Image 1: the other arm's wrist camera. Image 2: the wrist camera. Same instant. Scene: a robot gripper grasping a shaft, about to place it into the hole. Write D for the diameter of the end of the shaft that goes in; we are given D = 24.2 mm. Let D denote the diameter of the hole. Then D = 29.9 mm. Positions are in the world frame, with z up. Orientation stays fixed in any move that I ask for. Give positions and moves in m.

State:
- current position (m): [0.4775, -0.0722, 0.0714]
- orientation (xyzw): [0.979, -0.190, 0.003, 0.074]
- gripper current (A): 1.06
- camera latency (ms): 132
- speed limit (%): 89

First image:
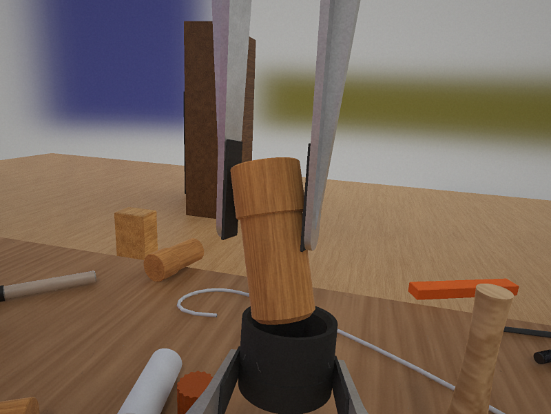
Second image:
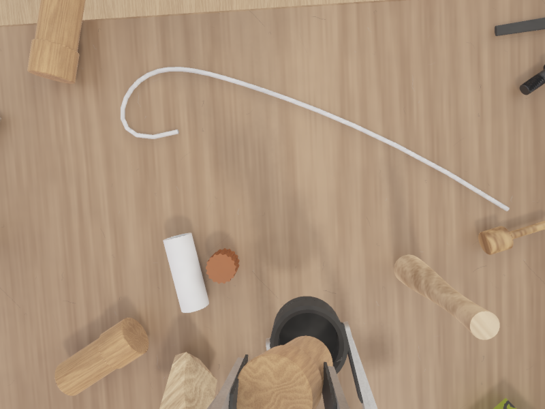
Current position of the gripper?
[0.4775, -0.0722, 0.0714]
